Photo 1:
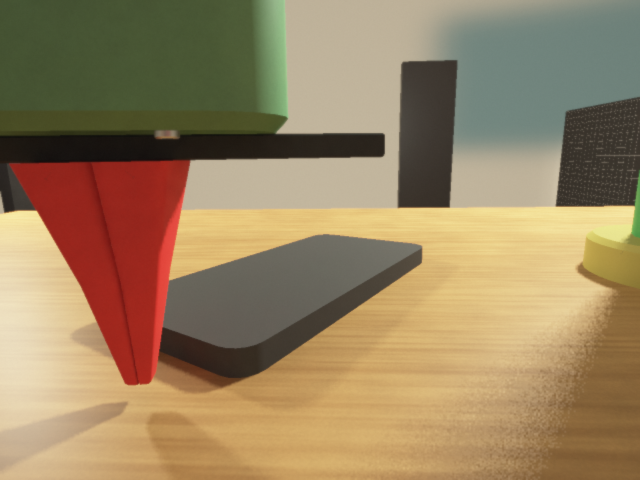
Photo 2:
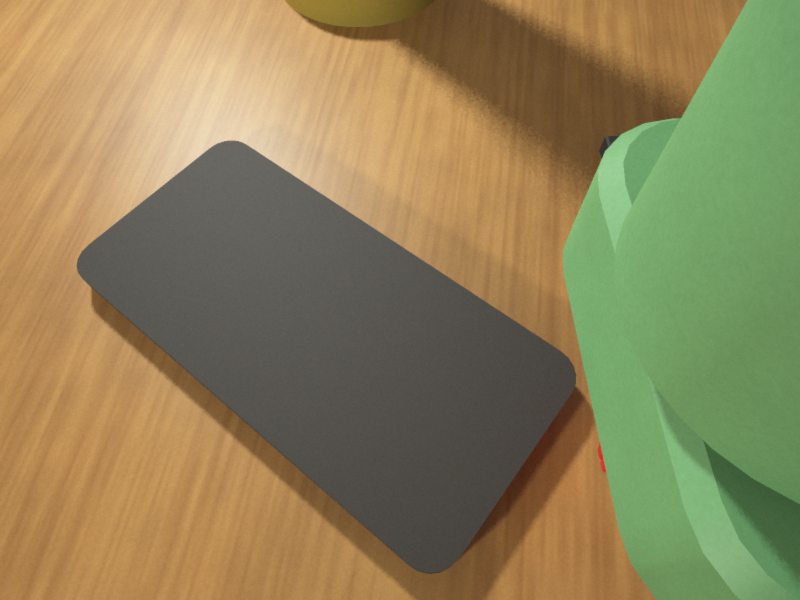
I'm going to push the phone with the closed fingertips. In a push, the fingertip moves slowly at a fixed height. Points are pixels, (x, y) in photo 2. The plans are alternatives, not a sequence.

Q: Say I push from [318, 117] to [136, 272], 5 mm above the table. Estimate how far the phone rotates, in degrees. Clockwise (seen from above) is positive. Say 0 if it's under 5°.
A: -34

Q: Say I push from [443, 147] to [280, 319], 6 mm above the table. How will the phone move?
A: It slides, and turns counterclockwise by about 20° (seen from above).
